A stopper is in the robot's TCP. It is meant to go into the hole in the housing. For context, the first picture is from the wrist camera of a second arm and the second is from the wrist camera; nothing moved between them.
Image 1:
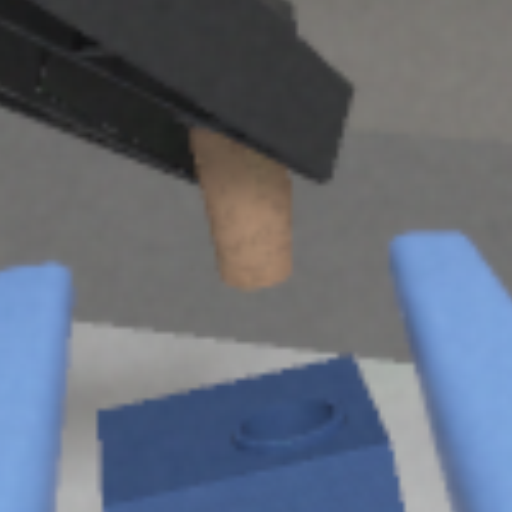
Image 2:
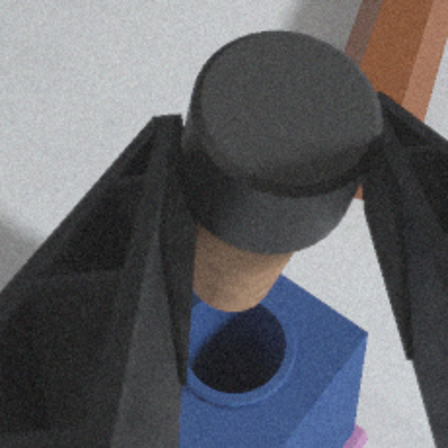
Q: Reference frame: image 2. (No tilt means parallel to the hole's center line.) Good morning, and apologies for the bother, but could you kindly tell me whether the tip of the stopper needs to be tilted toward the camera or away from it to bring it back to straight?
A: Toward
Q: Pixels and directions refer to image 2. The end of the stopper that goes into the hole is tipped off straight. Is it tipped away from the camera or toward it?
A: away
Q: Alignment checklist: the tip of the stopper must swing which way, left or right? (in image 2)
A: right
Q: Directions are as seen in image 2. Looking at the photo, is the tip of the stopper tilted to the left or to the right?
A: To the left.
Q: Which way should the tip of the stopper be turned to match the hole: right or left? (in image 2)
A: Right
